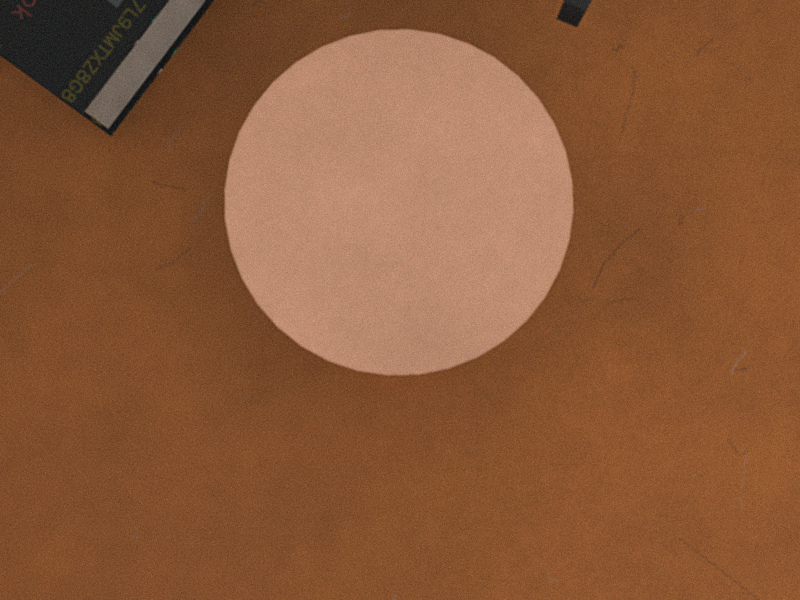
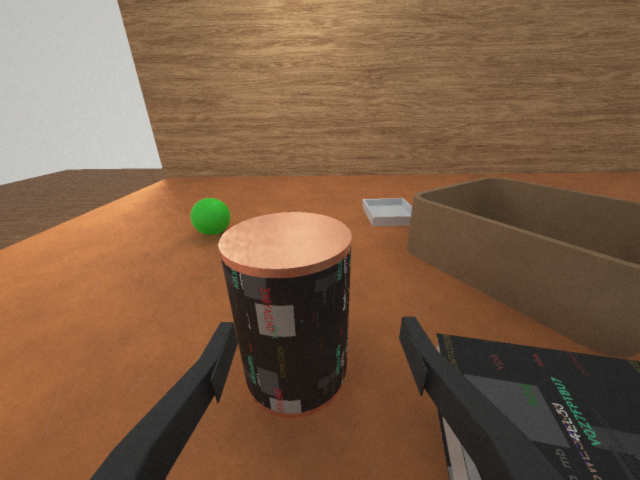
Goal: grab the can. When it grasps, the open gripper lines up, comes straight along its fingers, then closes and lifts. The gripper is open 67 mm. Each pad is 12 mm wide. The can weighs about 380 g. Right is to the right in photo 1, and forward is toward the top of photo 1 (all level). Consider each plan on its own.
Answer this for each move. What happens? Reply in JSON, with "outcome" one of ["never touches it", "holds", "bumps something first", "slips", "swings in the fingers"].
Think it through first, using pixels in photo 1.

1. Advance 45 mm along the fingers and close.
Open fingertips: [217, 78] and [487, 188]
Their height above the table: 93 mm
Way in: a finger hits the can at [523, 104].
Answer: {"outcome": "bumps something first"}

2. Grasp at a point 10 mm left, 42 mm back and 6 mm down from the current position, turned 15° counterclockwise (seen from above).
Open fingertips: [242, 122] and [523, 160]
Their height above the table: 87 mm
Way in: a finger hits the can at [531, 124].
Answer: {"outcome": "bumps something first"}
